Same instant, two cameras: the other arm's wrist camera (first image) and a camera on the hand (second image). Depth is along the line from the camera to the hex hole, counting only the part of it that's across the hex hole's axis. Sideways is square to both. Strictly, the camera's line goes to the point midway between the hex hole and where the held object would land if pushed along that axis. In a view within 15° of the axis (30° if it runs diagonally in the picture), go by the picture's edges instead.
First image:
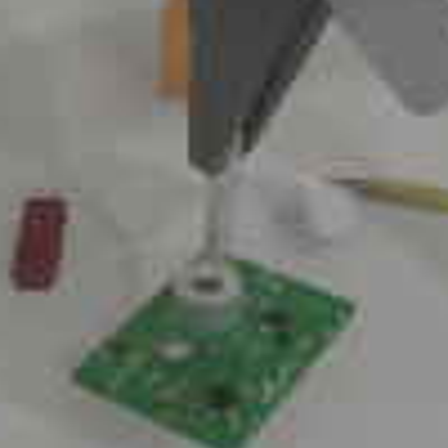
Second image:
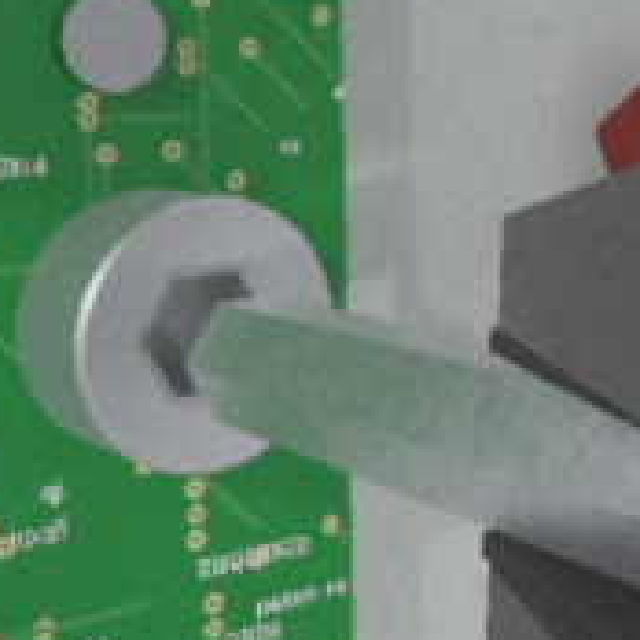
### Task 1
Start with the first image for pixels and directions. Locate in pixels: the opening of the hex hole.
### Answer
(207, 282)

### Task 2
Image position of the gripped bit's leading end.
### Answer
(215, 258)

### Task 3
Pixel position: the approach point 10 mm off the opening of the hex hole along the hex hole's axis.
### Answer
(209, 252)

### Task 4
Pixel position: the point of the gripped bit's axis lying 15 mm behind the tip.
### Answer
(220, 213)

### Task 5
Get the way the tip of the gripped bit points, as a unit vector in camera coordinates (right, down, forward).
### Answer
[-0.05, 0.80, 0.59]

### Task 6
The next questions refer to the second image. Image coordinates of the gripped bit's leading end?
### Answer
(245, 357)

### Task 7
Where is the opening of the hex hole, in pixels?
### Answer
(214, 335)

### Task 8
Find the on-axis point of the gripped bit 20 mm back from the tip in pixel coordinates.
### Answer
(410, 406)

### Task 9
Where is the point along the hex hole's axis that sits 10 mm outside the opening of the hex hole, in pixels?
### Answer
(286, 354)

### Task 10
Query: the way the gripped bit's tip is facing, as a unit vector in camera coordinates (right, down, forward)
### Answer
[-0.62, 0.02, 0.78]

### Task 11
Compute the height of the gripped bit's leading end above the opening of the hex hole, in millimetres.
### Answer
9 mm

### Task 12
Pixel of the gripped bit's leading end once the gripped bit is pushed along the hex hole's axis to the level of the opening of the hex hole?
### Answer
(182, 339)

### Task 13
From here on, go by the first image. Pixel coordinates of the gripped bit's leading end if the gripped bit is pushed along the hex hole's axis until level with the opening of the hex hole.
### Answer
(214, 284)

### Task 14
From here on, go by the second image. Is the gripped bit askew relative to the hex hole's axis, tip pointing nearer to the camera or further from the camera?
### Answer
further

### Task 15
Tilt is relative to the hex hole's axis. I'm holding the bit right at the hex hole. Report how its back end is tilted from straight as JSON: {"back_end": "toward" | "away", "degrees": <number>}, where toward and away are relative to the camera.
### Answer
{"back_end": "toward", "degrees": 3}

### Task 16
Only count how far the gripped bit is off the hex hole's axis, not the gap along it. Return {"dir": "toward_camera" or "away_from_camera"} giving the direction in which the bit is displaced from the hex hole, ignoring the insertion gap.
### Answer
{"dir": "toward_camera"}

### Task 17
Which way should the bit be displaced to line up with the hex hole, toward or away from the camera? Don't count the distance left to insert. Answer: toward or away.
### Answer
away

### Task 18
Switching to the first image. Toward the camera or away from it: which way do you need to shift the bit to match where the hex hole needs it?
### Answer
Away
